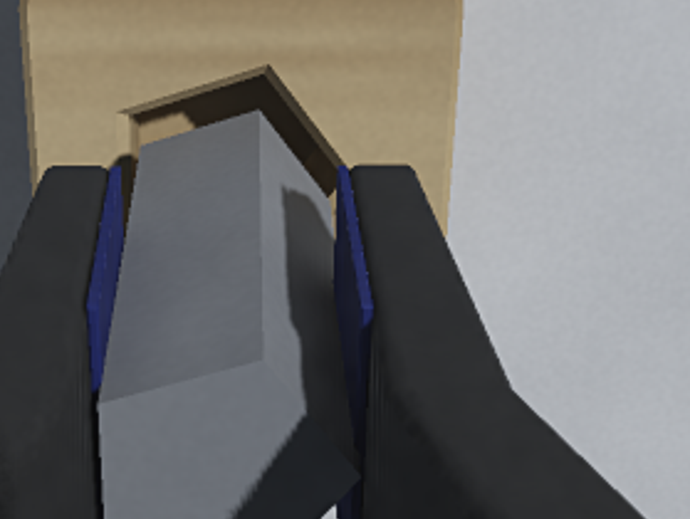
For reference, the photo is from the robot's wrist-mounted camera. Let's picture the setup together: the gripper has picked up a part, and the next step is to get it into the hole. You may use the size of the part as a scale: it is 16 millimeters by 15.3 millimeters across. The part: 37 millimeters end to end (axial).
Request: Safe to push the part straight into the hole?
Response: Yes. It's lined up and straight, so slide it straight in.
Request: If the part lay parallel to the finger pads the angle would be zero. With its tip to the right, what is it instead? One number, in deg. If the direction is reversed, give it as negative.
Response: 1
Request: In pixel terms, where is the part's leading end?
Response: (226, 201)
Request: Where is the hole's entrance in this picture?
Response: (226, 184)
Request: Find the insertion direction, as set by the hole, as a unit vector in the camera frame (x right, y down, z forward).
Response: [0.02, -0.46, 0.89]
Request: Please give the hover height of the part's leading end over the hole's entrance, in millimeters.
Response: 3.4
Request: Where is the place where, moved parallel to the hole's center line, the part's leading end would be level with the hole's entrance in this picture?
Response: (226, 184)
